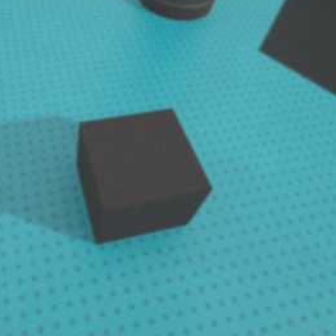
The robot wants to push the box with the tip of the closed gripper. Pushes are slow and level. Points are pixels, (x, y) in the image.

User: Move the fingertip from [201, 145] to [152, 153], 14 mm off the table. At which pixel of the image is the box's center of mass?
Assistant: [135, 174]

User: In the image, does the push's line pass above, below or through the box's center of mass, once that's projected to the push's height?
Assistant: Above it

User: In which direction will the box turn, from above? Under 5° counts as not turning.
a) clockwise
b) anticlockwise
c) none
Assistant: b
